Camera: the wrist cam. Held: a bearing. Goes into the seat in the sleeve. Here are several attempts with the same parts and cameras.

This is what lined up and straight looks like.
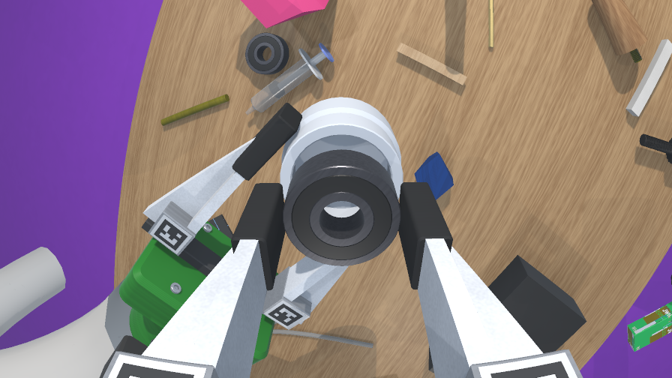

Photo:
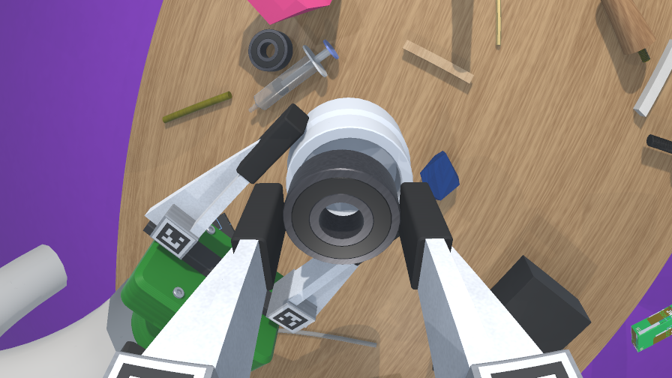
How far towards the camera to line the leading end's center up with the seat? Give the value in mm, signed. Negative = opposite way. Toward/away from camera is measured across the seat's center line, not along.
-0.1

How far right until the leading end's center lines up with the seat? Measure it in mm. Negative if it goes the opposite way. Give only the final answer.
+2.3
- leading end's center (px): (342, 199)

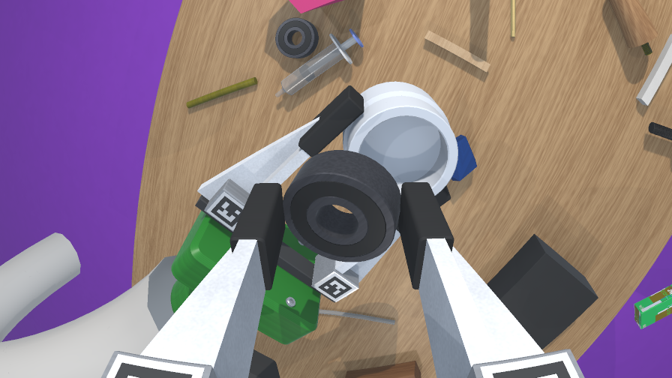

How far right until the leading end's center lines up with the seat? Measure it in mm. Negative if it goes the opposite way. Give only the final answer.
+21.2
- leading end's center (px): (347, 197)

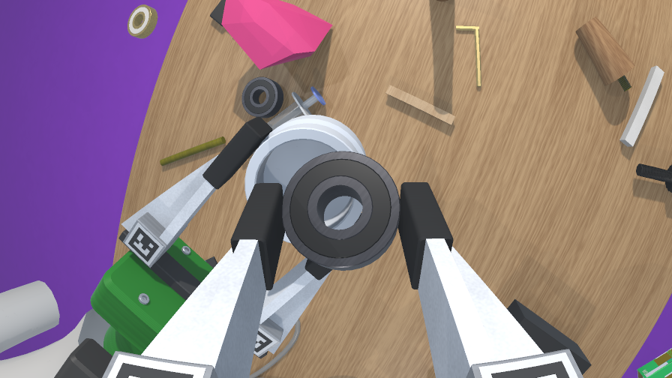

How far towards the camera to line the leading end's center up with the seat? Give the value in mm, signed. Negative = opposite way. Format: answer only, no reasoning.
+1.3

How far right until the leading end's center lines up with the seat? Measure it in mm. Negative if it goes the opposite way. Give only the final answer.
-14.6
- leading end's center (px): (344, 216)

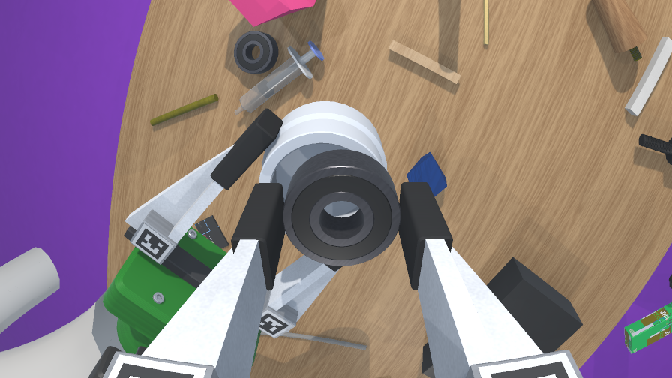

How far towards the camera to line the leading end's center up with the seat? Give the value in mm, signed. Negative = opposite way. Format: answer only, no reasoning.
-0.5

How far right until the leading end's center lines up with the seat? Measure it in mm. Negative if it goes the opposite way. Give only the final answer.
-6.0
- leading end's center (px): (341, 200)

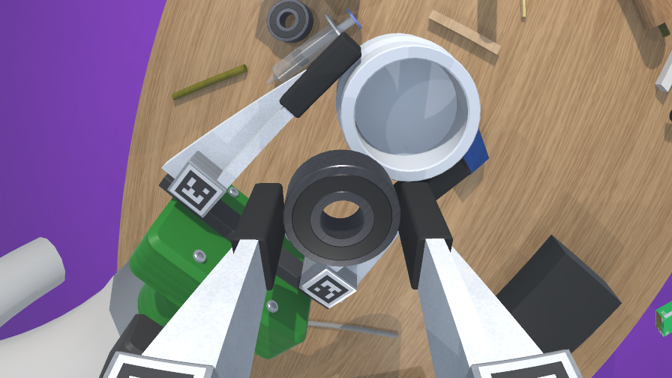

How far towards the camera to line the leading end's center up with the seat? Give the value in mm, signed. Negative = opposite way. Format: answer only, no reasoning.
+20.4

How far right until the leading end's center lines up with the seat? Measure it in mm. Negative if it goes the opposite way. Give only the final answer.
+26.8
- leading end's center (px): (340, 200)
